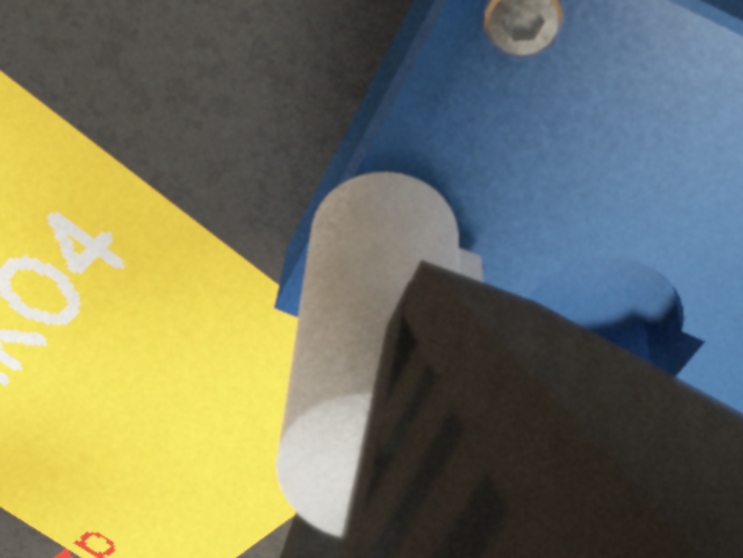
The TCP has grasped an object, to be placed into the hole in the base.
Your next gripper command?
Swing the object's rear end 3° to the left and 4° away from the viewer, pivoting on its tip. Roll it 3° clockwise, as seen from its rear end. Move the object 16.3 mm to the right and 9.4 mm away from the viewer. Then slide it straight in.
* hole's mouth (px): (601, 322)
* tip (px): (384, 238)
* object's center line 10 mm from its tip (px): (380, 311)
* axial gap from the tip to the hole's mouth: 1.9 mm
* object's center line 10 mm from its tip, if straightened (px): (374, 320)
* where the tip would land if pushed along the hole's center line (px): (385, 224)
